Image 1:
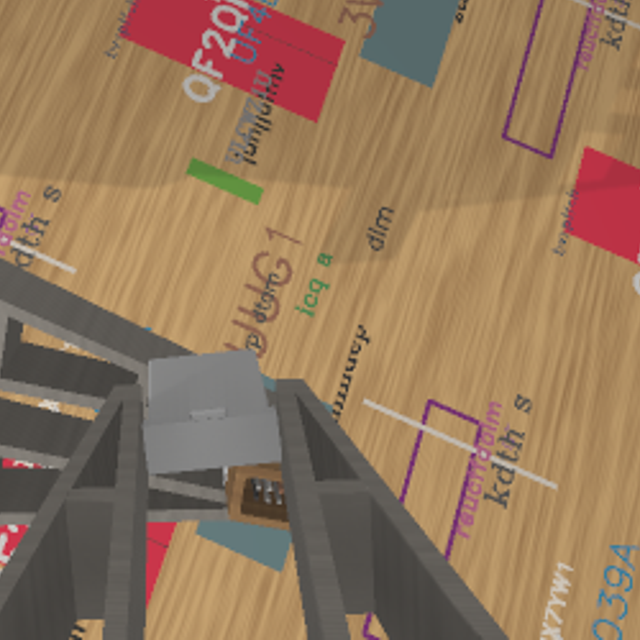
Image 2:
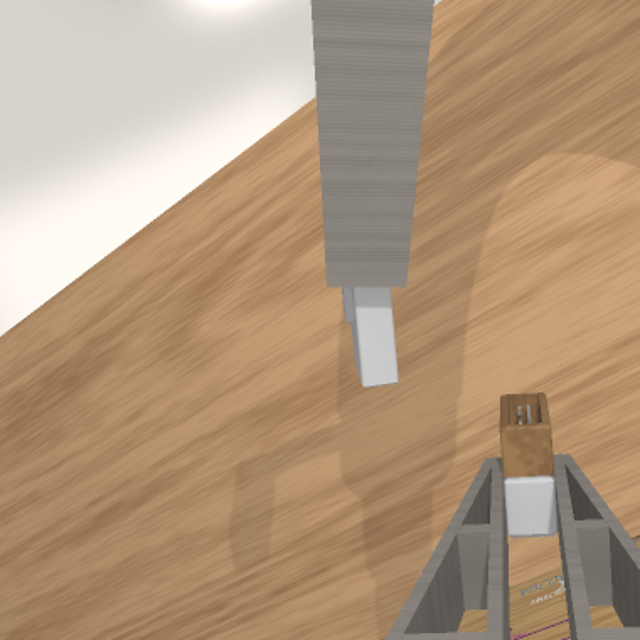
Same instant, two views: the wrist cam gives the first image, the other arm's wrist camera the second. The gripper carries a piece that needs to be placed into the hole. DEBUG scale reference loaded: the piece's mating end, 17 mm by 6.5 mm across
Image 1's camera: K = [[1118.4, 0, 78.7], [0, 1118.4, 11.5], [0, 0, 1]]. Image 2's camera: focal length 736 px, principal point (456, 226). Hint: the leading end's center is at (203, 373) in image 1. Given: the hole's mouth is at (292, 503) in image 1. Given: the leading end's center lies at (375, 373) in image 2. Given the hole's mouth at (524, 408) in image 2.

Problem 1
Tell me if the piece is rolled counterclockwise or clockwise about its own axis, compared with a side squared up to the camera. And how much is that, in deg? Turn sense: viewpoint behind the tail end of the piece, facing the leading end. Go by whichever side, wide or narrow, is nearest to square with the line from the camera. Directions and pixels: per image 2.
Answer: 5° counterclockwise
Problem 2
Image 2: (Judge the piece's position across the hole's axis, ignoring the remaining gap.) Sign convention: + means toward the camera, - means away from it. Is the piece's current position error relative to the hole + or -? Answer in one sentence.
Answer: The error is +.
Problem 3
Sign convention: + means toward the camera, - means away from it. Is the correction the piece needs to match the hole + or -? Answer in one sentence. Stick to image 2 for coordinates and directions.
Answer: The correction is -.
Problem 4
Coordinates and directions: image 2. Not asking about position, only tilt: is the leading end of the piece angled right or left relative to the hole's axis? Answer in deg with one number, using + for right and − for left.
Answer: 0
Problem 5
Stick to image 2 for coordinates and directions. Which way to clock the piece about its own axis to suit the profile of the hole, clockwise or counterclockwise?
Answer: Clockwise
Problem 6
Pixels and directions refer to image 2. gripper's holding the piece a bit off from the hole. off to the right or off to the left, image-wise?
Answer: to the left
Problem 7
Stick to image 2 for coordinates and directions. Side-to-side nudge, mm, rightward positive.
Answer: 29.0 mm
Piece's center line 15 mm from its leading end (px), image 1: (208, 416)
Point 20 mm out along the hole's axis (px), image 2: (517, 317)
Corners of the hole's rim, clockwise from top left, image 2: (507, 396), (538, 394), (542, 423), (507, 424)
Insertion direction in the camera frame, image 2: [0.08, 0.99, 0.10]
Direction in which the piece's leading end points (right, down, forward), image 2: [0.08, 0.99, 0.10]
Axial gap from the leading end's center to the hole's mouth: 15.9 mm
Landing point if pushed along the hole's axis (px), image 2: (383, 454)
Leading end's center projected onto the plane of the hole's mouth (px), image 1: (199, 334)
